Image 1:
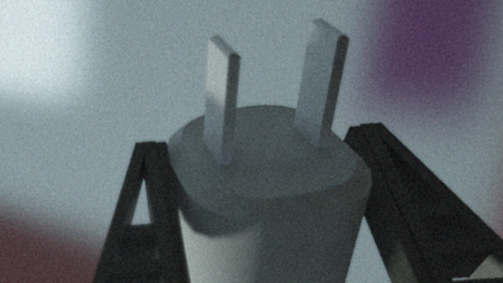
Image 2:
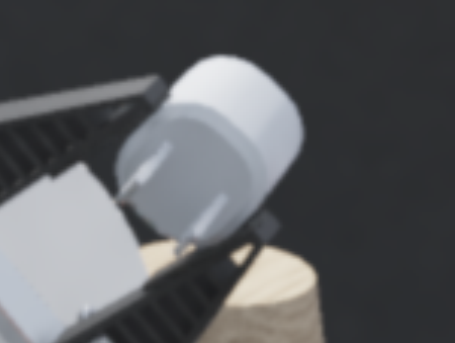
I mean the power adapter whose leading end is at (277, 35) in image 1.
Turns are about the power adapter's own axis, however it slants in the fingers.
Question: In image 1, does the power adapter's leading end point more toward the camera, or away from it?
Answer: Toward

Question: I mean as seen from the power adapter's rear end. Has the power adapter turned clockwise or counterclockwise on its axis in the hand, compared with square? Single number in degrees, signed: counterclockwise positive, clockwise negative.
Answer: -9
